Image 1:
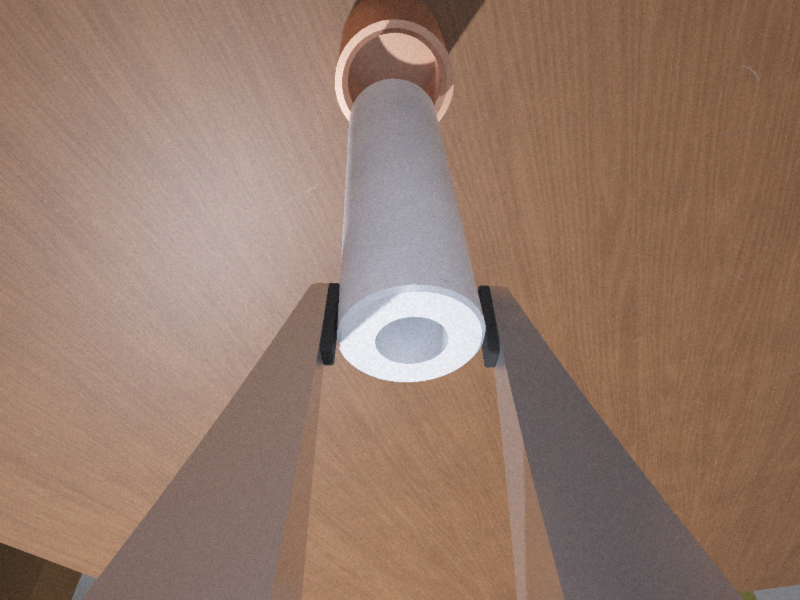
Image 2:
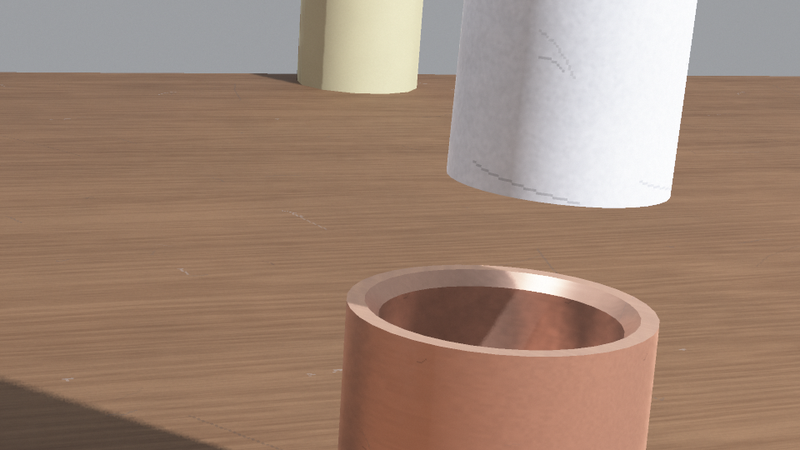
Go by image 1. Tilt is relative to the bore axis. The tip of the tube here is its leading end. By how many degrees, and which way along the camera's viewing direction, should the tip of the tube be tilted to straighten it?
2° away from the camera
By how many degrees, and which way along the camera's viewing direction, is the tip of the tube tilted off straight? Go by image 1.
2° toward the camera
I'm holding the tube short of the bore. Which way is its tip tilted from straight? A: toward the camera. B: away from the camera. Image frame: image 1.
A
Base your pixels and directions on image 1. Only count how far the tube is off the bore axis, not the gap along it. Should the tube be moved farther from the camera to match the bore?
No
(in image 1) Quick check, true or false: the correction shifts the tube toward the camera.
True
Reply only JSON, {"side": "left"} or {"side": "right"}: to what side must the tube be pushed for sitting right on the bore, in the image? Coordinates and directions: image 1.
{"side": "right"}
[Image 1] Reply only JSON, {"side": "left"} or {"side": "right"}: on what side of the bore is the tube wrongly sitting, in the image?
{"side": "left"}
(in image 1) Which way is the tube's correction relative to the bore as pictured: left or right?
Right
